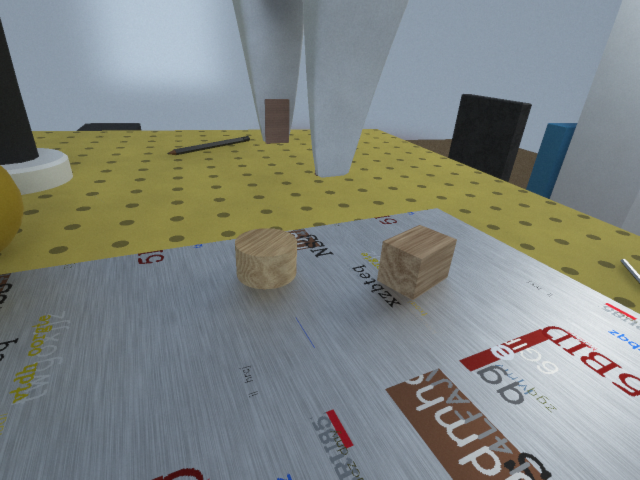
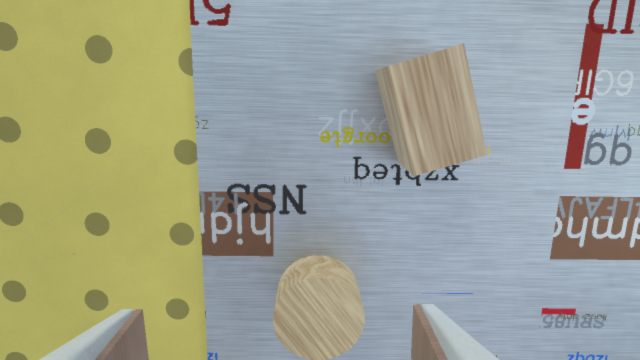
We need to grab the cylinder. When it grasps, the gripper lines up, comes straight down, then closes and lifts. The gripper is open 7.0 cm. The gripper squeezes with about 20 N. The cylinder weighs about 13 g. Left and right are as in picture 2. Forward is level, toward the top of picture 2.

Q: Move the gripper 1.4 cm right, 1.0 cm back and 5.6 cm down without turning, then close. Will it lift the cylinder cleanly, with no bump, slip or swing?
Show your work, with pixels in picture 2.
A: Open fingertips: (239, 273) and (411, 270)
Their height above the table: 1.0 cm
Way in: clear.
The fingers overlap it by 1.1 cm from their tips.
Width at the pads: 3.1 cm
Once gripped, the pads press on it about 25° from head-on.
Weight: about 13 g
Center of mass: (318, 305), 1.3 cm horizontally from the middle of where it's gripped
The pads can hold that.
Answer: Yes.

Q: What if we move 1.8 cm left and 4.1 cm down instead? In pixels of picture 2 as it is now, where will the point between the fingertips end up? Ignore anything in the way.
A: (240, 266)

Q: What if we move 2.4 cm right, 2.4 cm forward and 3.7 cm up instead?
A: (406, 335)

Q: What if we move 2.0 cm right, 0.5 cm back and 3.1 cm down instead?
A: (344, 293)

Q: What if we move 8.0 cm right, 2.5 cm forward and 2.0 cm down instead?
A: (548, 217)

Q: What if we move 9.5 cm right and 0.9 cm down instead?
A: (611, 311)

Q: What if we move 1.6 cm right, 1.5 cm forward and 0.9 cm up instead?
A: (341, 296)
